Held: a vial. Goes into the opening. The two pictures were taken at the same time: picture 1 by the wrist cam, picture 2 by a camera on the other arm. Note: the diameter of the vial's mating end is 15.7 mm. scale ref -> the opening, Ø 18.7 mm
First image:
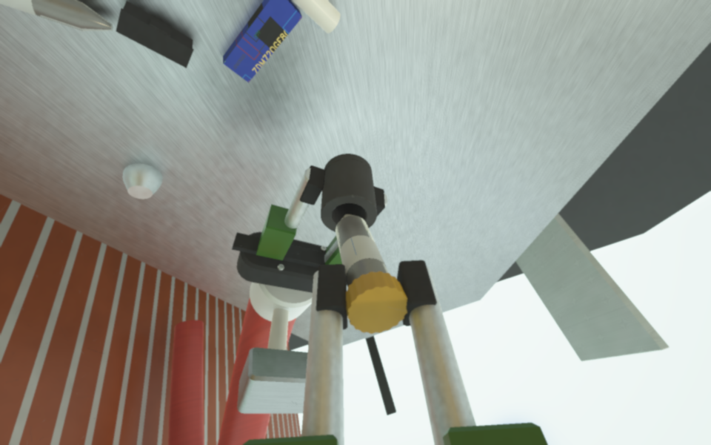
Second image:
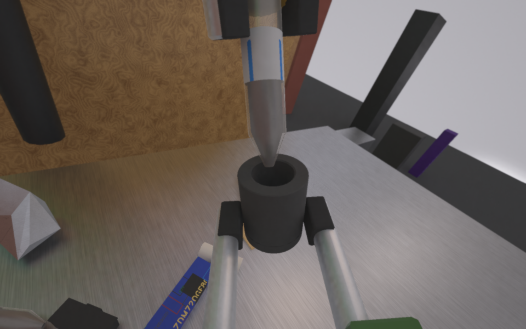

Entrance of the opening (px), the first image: (348,216)
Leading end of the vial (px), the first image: (347,217)
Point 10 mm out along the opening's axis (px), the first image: (349,230)
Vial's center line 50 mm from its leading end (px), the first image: (366,275)
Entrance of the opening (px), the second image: (272,171)
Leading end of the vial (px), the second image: (269,166)
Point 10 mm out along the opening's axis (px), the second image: (272,151)
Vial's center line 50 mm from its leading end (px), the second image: (261,35)
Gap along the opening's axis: 2.2 mm
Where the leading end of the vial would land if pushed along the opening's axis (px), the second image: (269,170)
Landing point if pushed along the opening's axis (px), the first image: (347,214)
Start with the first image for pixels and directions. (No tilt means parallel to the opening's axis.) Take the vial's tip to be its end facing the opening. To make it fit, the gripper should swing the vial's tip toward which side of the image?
Right
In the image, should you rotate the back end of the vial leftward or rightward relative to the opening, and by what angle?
Leftward, 8°
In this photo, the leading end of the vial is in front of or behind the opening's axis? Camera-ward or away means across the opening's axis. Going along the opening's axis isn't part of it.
In front
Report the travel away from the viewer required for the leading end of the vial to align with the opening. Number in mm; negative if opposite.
1.5
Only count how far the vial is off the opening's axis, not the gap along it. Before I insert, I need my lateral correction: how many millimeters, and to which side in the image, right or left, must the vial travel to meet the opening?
0.9 mm, right
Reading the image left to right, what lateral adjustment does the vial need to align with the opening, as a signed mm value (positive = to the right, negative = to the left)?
+0.9 mm
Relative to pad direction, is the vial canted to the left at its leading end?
Yes
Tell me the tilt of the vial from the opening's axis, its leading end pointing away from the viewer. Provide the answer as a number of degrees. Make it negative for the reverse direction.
20
